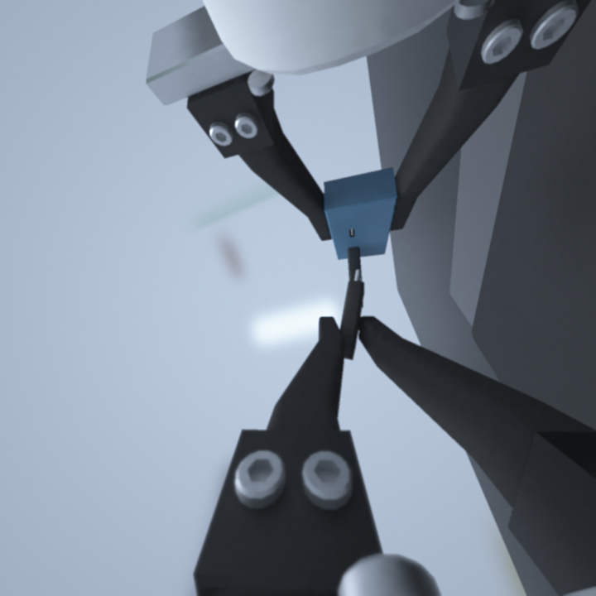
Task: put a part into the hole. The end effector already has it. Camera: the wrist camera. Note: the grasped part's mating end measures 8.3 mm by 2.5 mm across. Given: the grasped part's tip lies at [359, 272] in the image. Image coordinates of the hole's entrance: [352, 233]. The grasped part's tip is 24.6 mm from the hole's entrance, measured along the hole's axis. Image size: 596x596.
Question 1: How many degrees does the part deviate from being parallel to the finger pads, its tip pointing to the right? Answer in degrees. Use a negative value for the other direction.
+12
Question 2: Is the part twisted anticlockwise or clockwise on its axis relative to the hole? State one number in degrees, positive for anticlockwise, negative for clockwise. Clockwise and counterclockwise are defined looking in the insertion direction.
0
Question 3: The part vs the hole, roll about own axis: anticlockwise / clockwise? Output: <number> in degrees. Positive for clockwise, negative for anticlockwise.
0
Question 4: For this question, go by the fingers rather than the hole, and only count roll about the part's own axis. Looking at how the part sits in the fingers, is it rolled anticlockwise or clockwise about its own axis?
Anticlockwise
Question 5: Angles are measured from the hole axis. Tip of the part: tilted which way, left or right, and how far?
12° to the right
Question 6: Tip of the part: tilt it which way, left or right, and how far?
12° to the left
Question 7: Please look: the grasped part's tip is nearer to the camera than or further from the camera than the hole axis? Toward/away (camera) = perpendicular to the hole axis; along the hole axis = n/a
Nearer
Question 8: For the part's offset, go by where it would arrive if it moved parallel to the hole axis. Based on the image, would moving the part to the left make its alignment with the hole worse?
No
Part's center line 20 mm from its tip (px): [352, 311]
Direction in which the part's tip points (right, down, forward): [0.22, -0.95, 0.22]
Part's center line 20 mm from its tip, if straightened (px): [361, 312]
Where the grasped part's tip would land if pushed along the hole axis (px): [355, 228]
